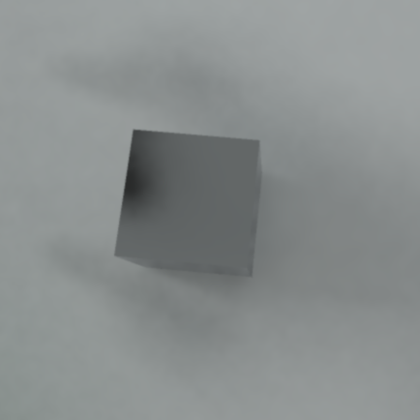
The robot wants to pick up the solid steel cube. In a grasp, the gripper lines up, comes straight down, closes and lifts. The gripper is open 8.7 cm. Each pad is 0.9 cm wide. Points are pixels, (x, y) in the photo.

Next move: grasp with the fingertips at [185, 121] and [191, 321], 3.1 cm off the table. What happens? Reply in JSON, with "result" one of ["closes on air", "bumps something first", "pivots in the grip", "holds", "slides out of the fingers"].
{"result": "holds"}
